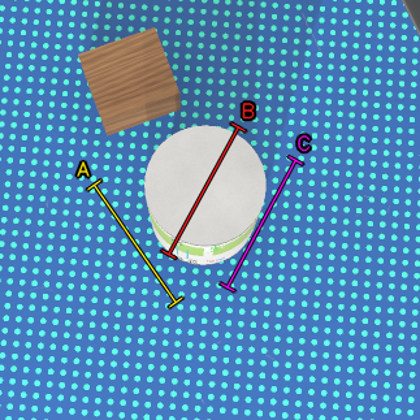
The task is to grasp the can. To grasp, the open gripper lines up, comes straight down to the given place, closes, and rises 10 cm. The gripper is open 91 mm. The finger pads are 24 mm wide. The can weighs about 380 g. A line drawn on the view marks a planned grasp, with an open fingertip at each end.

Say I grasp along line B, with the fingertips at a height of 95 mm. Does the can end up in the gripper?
Yes
